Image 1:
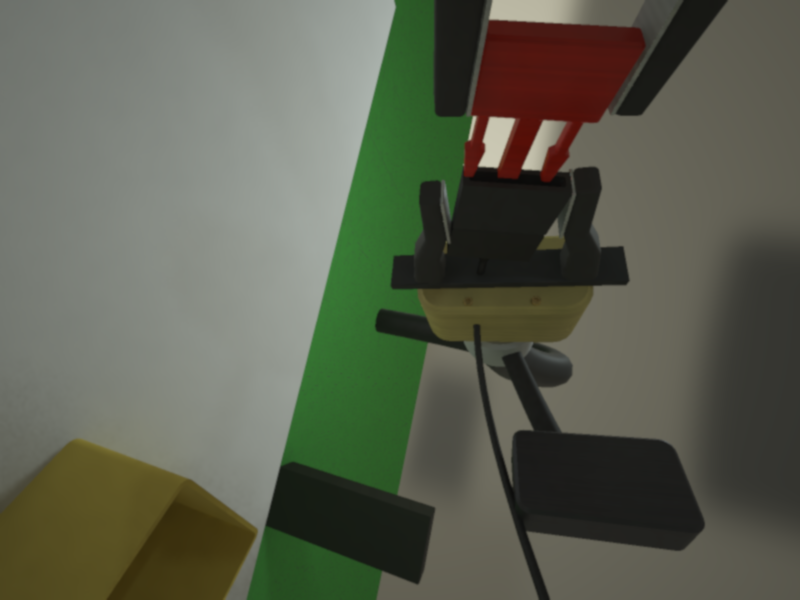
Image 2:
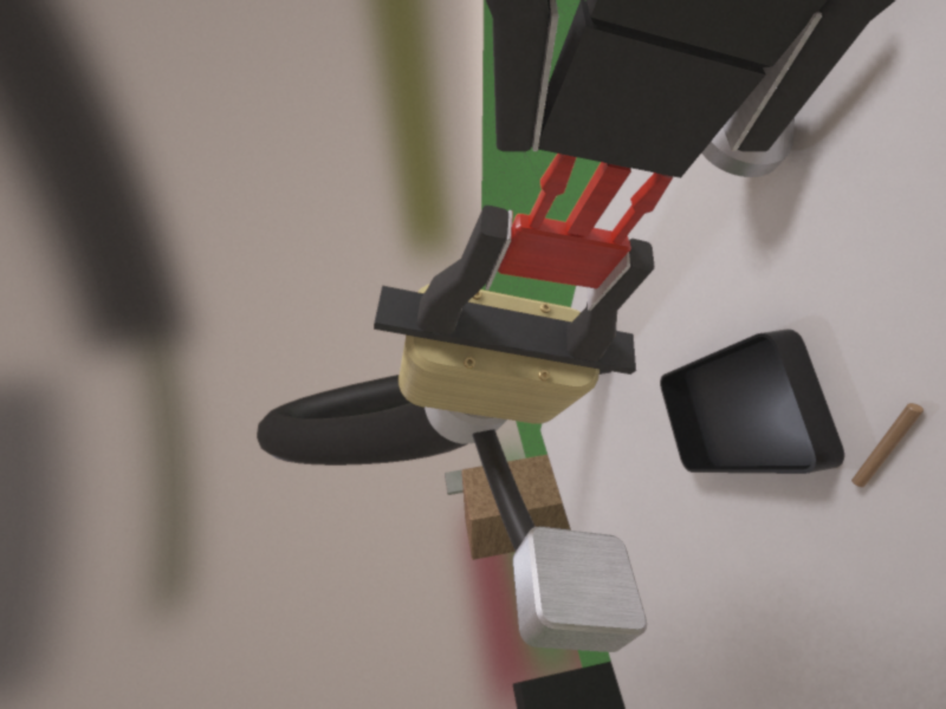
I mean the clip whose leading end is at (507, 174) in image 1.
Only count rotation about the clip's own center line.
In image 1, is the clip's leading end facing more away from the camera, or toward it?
Away
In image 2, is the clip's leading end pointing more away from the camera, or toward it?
Toward
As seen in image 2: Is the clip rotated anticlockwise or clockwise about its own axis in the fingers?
Anticlockwise
